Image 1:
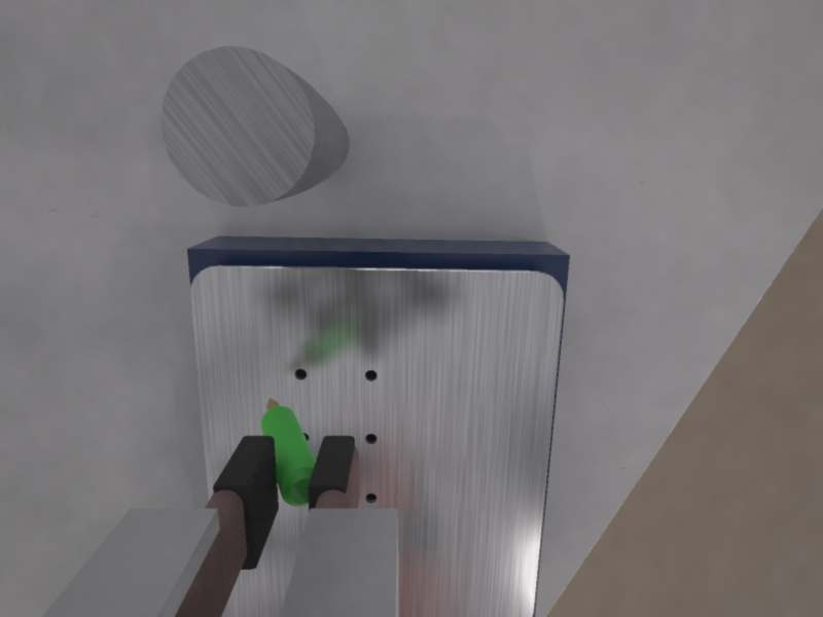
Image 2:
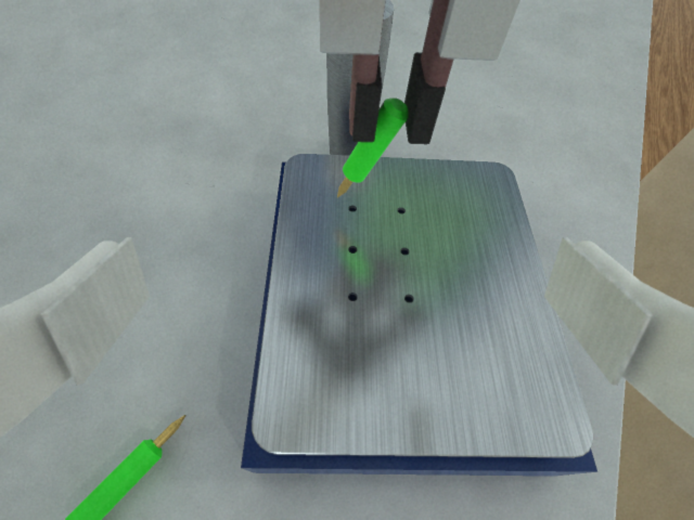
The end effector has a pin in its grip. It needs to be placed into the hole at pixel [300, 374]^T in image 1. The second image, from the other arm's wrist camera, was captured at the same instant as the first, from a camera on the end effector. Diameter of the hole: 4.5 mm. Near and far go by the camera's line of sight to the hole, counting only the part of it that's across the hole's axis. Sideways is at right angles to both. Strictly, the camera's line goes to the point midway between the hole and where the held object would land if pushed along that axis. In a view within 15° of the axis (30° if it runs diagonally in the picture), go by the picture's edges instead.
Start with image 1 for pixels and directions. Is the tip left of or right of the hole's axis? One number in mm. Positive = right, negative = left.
-5.6
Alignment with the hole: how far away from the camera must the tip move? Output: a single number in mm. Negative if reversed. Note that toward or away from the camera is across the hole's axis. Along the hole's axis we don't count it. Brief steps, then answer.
Image 1: tip at (270,398), hole at (300,374)
Image 2: tip at (337,197), hole at (352,208)
Let g be the gap along the axis, d the offset away from image 1's camera, and s the offset to the right in image 1
s ≈ -5.6 mm
In image 1 it looks 12.0 mm out along the axis: 0.42 g + 0.91 d + 0.03 s = 12.0
In image 2 it looks 4.9 mm out along the axis: 0.64 g - 0.71 d - 0.31 s = 4.9
Solving: g = 13.1 mm, d = 7.3 mm
Answer: -7.3
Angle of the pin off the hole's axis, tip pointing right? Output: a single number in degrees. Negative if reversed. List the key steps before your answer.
Tip at (270,398)
50 mm back along its center line: (297,474)
If it were straight, that would be at (223,480)
The difference has a component of 63.2 px right
At about 3.81 px/mm, that's 63.2 / 3.81 = 16.6 mm
Its tail end leans asin(16.6 / 50) = 19° that way, so its tip points left
Answer: -19
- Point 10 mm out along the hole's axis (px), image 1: (295,385)
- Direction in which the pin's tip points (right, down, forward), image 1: [-0.37, -0.25, 0.89]
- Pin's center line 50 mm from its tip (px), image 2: (388,121)
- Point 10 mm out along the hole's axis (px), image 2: (353,196)
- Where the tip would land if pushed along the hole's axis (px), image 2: (336,213)
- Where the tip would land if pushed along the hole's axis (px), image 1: (278,383)
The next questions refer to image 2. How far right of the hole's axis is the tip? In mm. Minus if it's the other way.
-8.2
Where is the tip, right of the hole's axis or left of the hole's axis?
Left
